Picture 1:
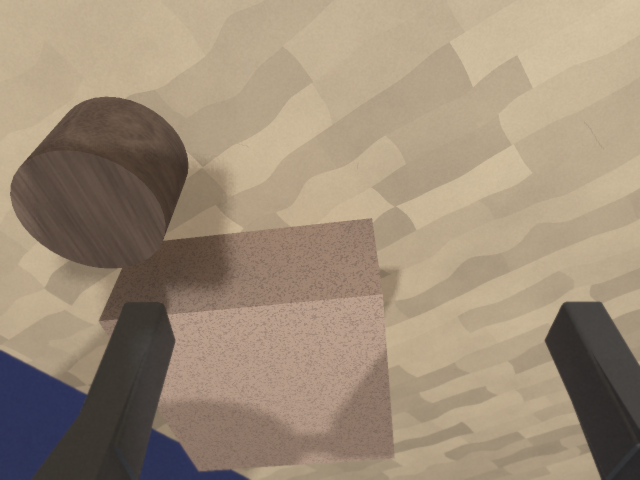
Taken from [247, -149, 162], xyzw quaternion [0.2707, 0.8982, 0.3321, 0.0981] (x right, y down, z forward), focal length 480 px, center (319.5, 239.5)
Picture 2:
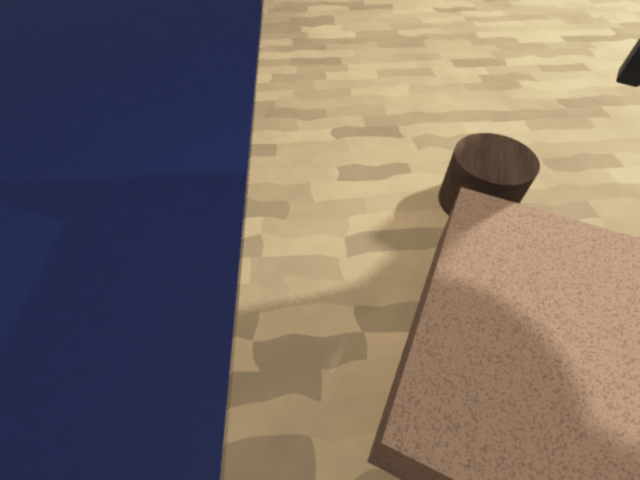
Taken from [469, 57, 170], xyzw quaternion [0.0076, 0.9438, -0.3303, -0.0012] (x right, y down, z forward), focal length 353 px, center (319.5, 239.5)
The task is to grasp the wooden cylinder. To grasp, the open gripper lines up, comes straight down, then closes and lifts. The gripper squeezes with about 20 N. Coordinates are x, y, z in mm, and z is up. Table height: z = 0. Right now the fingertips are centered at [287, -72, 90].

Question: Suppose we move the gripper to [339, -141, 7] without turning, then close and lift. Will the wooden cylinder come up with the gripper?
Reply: No
